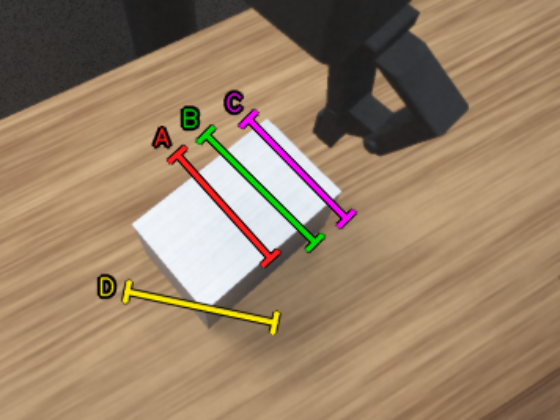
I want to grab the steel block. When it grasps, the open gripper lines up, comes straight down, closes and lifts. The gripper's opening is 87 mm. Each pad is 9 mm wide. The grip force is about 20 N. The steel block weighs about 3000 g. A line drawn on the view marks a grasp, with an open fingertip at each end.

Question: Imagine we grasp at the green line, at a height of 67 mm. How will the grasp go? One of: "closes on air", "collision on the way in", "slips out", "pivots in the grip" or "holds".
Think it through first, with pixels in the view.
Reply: Open fingertips: (205, 134) and (314, 242)
Way in: clear.
Between the pads: nothing. They close 4 mm short of it.
Answer: closes on air
